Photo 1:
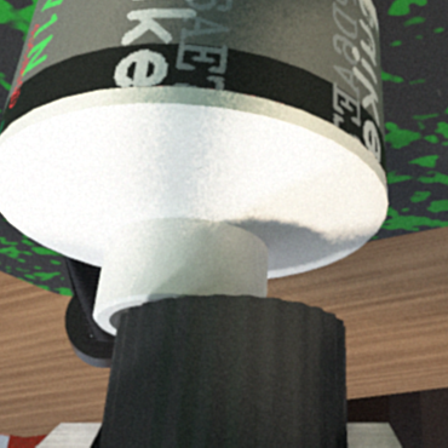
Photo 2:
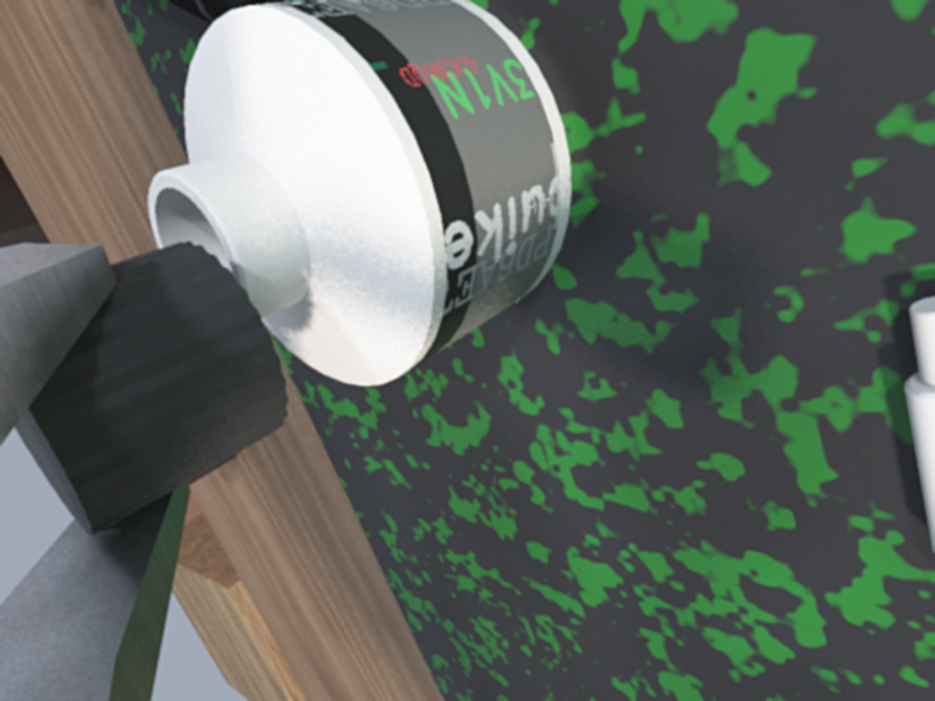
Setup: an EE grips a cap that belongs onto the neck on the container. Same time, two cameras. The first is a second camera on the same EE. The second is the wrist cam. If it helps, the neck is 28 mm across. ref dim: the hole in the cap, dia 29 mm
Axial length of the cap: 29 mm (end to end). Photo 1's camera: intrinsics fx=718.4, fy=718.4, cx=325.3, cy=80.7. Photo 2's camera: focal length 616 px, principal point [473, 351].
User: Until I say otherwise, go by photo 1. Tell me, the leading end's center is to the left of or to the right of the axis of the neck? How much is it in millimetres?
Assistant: 8 mm right
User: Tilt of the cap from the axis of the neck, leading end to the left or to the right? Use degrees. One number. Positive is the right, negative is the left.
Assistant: 0
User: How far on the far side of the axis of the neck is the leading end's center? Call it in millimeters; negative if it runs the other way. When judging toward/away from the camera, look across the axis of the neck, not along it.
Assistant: -13
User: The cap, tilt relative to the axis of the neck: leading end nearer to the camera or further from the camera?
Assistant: nearer
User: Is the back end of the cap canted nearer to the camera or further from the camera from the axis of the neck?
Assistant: further
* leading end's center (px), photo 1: [233, 327]
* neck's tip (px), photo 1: [180, 325]
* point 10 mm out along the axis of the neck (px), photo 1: [172, 389]
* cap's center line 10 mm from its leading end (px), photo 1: [228, 399]
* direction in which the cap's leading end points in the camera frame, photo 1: [0.00, -0.84, 0.55]
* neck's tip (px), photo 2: [194, 256]
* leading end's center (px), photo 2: [226, 340]
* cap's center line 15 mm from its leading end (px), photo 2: [133, 381]
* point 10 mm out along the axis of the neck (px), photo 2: [135, 277]
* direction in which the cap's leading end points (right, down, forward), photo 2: [0.66, -0.42, 0.62]
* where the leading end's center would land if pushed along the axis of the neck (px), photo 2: [246, 331]
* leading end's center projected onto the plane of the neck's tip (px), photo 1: [235, 303]
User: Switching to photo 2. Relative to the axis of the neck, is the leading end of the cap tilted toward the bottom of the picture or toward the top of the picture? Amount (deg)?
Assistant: 1 degree down
